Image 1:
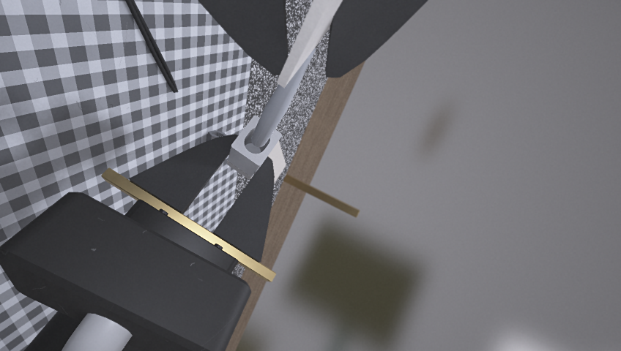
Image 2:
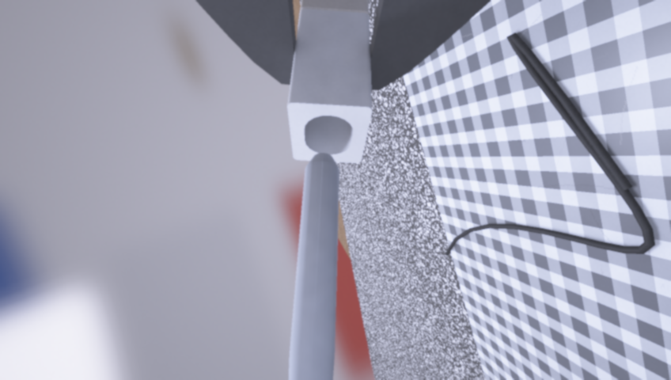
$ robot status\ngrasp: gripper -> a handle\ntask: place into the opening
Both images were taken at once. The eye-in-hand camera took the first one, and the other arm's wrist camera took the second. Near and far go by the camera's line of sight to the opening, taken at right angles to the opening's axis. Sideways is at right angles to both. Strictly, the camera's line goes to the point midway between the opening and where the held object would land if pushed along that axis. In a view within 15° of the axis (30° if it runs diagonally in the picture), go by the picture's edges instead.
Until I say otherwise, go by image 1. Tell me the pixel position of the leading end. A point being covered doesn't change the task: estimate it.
(259, 139)
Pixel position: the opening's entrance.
(257, 140)
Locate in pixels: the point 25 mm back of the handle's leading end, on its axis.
(267, 124)
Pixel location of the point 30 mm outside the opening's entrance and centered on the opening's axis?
(266, 123)
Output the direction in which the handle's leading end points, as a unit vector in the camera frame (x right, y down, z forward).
[-0.32, 0.18, 0.93]
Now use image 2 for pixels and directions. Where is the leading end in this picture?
(323, 161)
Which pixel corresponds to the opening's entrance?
(328, 136)
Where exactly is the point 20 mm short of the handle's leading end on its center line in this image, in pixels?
(318, 235)
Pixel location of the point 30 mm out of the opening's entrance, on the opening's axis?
(323, 242)
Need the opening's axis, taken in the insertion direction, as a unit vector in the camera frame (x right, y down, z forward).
[0.03, -0.88, 0.47]
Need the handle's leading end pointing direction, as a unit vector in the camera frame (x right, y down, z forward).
[0.03, -0.88, 0.47]
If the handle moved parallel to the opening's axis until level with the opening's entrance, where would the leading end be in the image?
(324, 132)
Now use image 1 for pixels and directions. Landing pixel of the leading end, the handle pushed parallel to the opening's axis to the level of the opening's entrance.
(257, 143)
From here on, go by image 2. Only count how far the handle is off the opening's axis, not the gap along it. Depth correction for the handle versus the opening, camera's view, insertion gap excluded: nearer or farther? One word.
farther
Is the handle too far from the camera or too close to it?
Too close to the camera, by 1.7 mm.
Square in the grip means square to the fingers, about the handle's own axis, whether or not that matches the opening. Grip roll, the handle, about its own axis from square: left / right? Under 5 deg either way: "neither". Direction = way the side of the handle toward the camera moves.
right
